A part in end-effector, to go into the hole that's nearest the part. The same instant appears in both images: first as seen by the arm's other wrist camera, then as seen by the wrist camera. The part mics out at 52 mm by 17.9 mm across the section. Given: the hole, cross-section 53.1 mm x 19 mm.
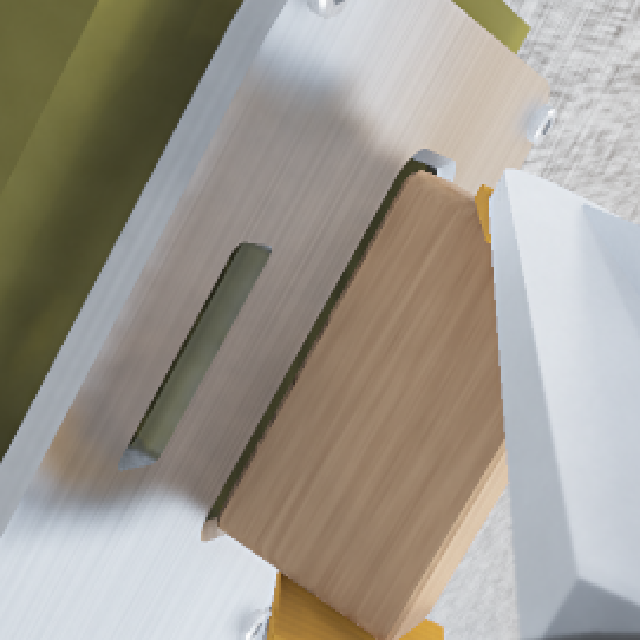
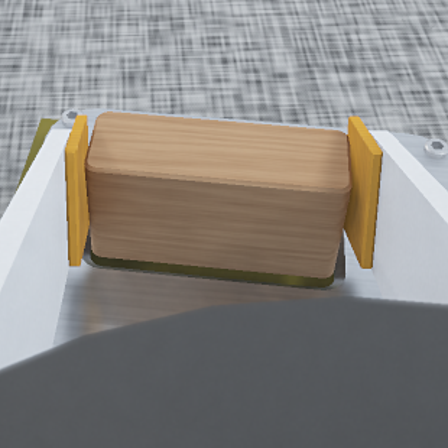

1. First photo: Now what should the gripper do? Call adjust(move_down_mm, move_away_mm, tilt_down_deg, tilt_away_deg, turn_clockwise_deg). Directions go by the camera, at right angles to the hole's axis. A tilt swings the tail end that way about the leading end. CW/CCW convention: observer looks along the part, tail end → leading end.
adjust(0.0, 0.1, 0, 0, 0)

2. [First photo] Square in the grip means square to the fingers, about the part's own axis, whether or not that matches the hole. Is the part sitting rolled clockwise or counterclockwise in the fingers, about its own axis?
clockwise

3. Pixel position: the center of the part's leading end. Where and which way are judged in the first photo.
(331, 350)

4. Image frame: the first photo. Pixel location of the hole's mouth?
(331, 350)

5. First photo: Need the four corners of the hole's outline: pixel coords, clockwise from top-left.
(411, 160), (452, 176), (262, 512), (203, 532)

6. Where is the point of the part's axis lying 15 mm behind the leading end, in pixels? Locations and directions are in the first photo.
(428, 412)

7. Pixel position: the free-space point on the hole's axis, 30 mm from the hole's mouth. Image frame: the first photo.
(527, 475)

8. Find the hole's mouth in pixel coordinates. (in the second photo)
(213, 237)

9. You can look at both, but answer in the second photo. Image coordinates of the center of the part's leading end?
(213, 237)

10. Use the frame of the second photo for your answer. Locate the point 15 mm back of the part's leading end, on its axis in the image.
(216, 190)

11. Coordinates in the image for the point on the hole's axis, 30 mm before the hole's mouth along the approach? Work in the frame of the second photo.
(219, 137)

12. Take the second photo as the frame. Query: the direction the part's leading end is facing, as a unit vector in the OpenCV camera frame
[-0.01, 0.74, 0.68]

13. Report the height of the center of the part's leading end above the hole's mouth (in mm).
0

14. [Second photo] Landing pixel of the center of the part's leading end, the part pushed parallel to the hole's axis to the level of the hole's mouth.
(213, 237)

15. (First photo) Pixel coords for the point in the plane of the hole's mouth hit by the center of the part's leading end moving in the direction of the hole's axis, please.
(330, 350)
